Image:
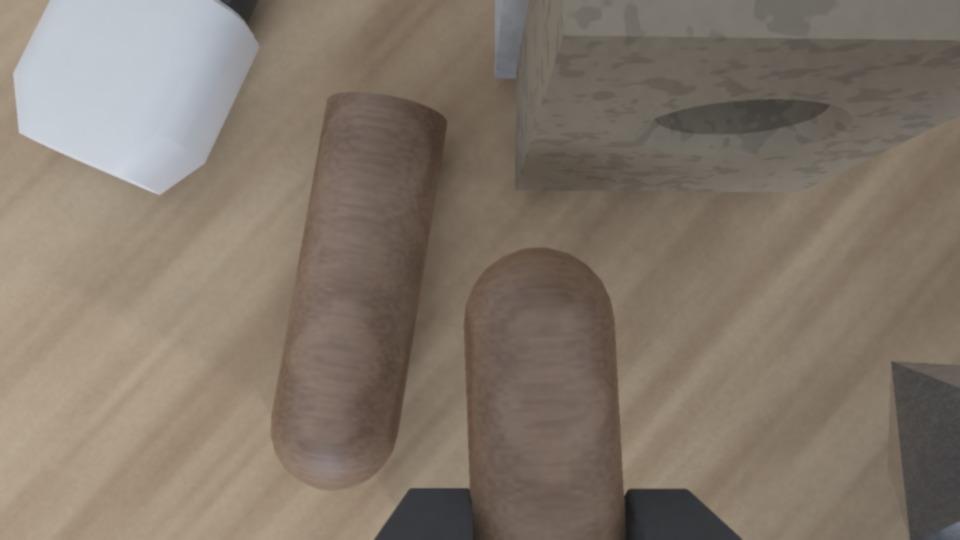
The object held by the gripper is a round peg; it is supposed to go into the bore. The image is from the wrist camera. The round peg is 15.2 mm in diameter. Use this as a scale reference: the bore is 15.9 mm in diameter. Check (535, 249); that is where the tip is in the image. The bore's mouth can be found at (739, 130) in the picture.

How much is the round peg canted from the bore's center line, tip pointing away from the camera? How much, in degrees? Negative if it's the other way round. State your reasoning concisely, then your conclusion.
Tip at (535, 249)
20 mm back along its center line: (544, 448)
If it were straight, that would be at (535, 448)
The difference has a component of 0.9 px away from the camera
At about 1.62 px/mm, that's 0.9 / 1.62 = 0.6 mm
Its tail end leans asin(0.6 / 20) = 2° that way, so its tip points toward the camera
Answer: -2

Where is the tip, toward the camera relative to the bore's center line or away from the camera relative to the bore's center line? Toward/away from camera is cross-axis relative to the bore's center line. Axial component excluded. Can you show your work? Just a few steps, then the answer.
Tip at (535, 249), bore at (739, 130)
Gap along the axis ≈ 10.6 mm
Pushed straight in, it lands at (535, 147)
Its miss has a component of 7.9 px away from the camera
Scale that way ≈ 2.59 px/mm
Offset = 7.9 / 2.59 = 3.1 mm
Answer: Away

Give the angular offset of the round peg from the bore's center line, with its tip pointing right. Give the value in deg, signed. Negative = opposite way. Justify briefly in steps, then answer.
Tip at (535, 249)
20 mm back along its center line: (544, 448)
If it were straight, that would be at (535, 448)
The difference has a component of 8.2 px right
At about 10.0 px/mm, that's 8.2 / 10.0 = 0.8 mm
Its tail end leans asin(0.8 / 20) = 2° that way, so its tip points left
Answer: -2
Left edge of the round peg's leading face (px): (520, 249)
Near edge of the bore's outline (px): (751, 106)
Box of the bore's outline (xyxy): [654, 105, 830, 151]
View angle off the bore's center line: 75°
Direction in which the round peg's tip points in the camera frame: [-0.04, -1.00, 0.09]
